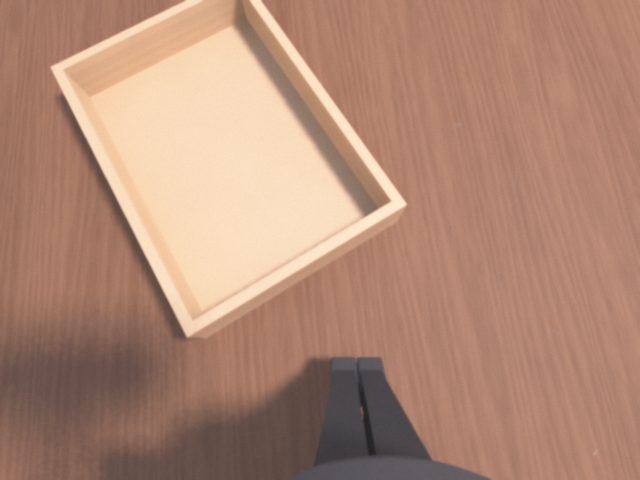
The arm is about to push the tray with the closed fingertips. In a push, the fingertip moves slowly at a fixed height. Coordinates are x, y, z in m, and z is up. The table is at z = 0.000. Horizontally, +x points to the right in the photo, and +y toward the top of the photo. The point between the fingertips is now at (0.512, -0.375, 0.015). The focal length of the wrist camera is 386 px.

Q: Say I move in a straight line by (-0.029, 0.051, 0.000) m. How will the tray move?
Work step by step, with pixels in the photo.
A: The push goes from (355, 364) to (277, 227).
In the photo, it goes mostly up.
The center of mass is at (227, 150). Projected to the push's height, it's at (222, 140).
The push's line passes through the center of mass.
Pushing up, through the center of mass, slides it with almost no turn.
Answer: It slides along with almost no turn.
